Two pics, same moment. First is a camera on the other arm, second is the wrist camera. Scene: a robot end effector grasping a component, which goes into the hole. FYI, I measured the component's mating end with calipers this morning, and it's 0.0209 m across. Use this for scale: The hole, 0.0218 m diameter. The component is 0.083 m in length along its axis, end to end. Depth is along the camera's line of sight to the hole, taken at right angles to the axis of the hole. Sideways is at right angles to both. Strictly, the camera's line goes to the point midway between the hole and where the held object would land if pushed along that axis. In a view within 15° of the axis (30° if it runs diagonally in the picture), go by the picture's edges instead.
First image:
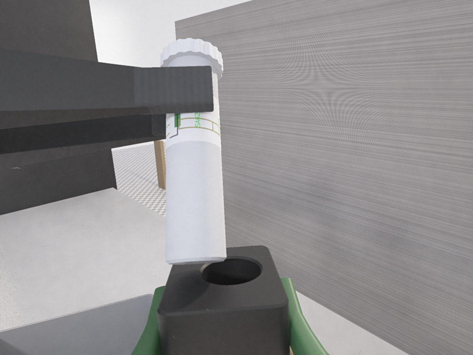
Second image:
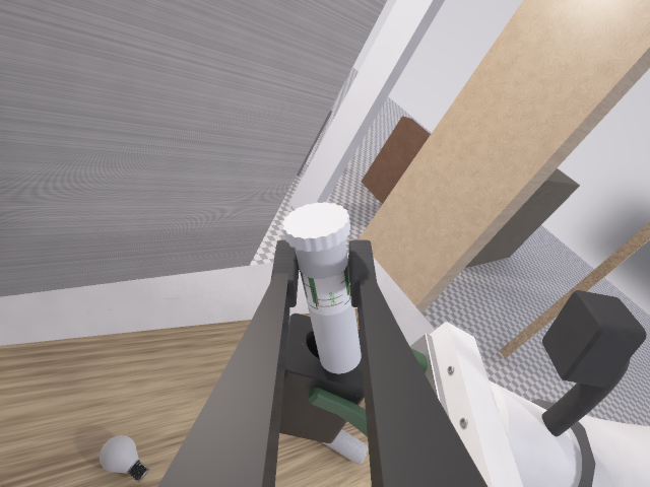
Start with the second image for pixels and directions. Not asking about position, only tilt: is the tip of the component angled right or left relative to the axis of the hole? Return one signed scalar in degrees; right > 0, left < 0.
+25
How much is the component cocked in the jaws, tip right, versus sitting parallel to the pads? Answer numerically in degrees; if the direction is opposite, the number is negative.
+8
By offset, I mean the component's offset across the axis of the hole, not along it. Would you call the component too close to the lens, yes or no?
Yes
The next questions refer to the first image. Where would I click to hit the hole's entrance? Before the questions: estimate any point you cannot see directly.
(231,269)
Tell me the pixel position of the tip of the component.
(196,262)
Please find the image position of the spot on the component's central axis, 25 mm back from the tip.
(194,192)
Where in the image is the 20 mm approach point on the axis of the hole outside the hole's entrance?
(228,216)
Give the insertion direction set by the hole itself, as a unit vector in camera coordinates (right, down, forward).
[0.06, 0.98, 0.17]
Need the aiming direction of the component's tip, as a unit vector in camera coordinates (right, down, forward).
[0.06, 0.95, -0.30]
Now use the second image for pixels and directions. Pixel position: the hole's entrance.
(326,343)
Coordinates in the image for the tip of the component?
(340,357)
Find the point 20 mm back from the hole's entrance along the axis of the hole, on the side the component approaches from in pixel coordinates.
(339,319)
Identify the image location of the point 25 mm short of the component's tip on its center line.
(334,323)
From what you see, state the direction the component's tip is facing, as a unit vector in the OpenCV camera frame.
[0.14, 0.81, 0.57]
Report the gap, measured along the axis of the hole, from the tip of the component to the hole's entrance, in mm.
6.2 mm
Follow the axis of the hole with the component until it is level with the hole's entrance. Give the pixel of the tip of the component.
(336,364)
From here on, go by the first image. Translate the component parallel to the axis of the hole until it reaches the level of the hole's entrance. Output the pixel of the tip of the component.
(197,279)
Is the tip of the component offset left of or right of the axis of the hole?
left
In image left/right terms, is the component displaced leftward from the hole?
Yes
